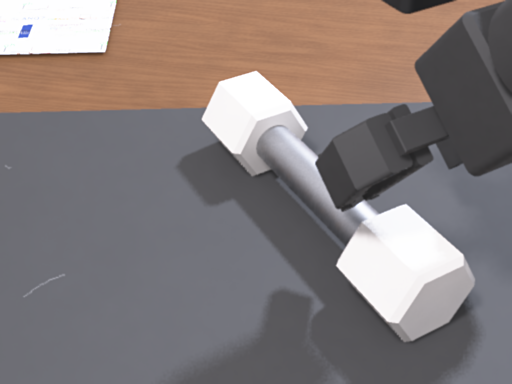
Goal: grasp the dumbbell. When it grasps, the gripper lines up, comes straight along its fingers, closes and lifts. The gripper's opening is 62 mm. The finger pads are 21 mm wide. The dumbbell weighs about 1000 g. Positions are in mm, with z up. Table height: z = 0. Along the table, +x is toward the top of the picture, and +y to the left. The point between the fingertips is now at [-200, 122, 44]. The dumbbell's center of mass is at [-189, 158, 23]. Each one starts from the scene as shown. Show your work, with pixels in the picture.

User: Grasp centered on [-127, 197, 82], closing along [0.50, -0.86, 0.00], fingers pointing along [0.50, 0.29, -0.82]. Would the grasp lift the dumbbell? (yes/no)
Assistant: Open fingertips: [201, 50] and [296, 24]
Their height above the table: 82 mm
Way in: clear.
Between the pads: nothing. They close 38 mm short of it.
Answer: no

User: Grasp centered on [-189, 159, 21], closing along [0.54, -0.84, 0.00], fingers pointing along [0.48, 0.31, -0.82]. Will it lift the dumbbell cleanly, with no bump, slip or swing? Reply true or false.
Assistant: Open fingertips: [271, 209] and [362, 171]
Their height above the table: 21 mm
Way in: clear.
The fingers overlap it by 23 mm from their tips.
Width at the pads: 24 mm
Once gripped, the pads press on it about 5° from head-on.
Weight: about 1000 g
Center of mass: [320, 188]
The pads can hold that.
Answer: true
